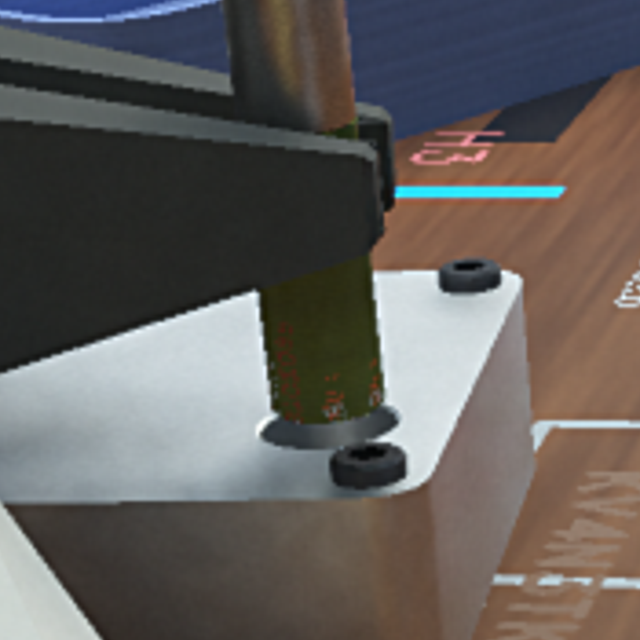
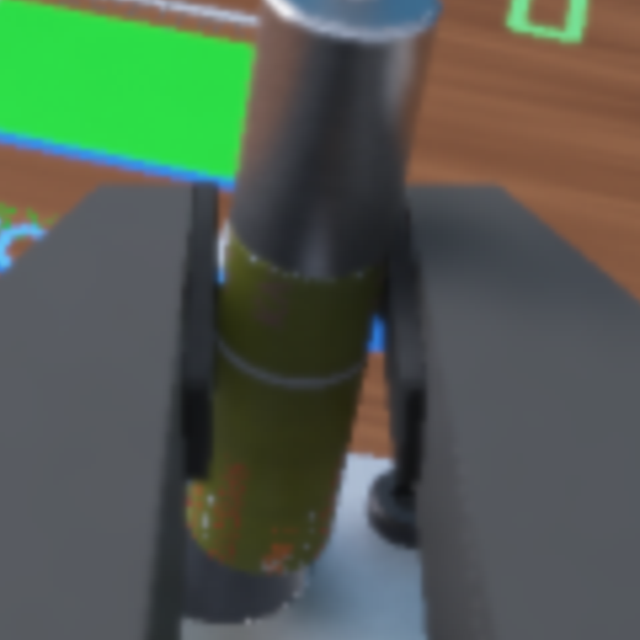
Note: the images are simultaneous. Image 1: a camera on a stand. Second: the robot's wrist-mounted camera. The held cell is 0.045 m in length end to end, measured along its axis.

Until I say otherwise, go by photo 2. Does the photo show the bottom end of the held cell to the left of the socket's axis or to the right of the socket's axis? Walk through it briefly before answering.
Lower end at (259, 521), socket at (220, 550)
Gap along the axis ≈ 2.7 mm
Pushed straight in, it lands at (256, 547)
Its miss has a component of 34.6 px to the right
Scale that way ≈ 13.78 px/mm
Offset = 34.6 / 13.78 = 2.5 mm
Answer: Right

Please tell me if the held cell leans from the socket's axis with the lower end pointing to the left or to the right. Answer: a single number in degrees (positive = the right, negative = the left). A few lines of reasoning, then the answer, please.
Lower end at (259, 521)
30 mm back along its center line: (319, 182)
If it were straight, that would be at (301, 180)
The difference has a component of 17.4 px to the right
At about 16.02 px/mm, that's 17.4 / 16.02 = 1.1 mm
Its upper end leans asin(1.1 / 30) = 2° that way, so its lower end points to the left
Answer: -2

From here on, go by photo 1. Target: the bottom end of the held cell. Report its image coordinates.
(328, 405)

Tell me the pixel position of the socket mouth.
(328, 423)

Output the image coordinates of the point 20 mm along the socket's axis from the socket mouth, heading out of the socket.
(306, 213)

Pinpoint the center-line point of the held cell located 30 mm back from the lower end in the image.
(292, 81)

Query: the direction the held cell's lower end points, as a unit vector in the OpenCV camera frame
[0.07, 0.89, 0.45]

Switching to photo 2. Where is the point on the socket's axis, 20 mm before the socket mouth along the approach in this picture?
(244, 338)

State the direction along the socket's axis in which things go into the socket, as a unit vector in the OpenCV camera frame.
[-0.09, 0.84, 0.53]

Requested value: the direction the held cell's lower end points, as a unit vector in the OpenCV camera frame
[-0.13, 0.84, 0.53]

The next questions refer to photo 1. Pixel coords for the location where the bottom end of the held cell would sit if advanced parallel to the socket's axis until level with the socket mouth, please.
(331, 432)

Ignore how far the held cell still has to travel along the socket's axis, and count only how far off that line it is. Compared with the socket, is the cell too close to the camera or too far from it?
Too close

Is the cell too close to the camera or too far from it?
Too close
